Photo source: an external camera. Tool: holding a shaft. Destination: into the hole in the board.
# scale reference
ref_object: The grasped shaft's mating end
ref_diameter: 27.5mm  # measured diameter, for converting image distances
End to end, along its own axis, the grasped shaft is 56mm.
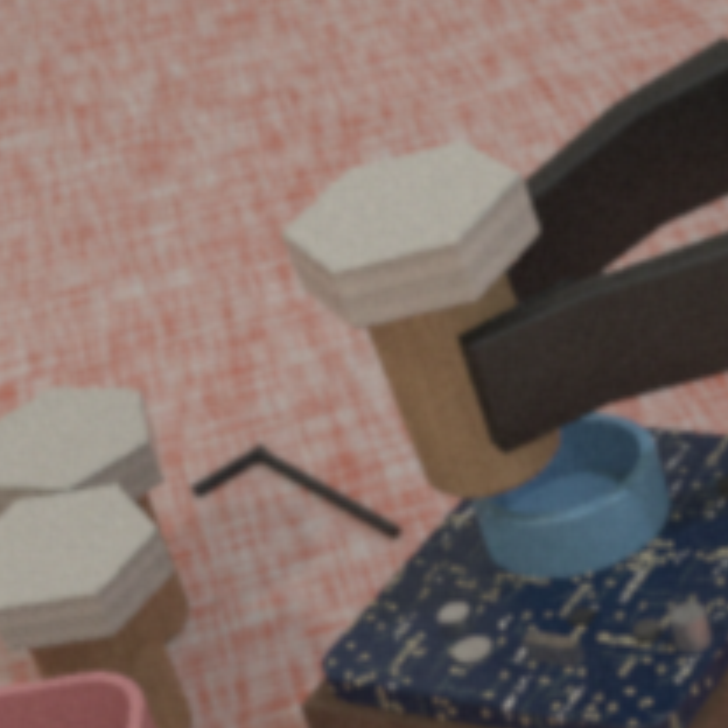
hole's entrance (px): (561, 465)
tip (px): (495, 461)
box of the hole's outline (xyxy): [483, 419, 640, 513]
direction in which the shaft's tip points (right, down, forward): [0.23, 0.72, 0.65]
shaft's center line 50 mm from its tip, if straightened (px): (419, 230)
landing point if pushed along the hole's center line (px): (506, 494)
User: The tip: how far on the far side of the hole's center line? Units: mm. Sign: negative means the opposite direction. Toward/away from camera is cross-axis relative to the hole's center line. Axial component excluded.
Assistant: -5
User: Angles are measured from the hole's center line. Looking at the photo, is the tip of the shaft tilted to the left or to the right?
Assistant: To the right.
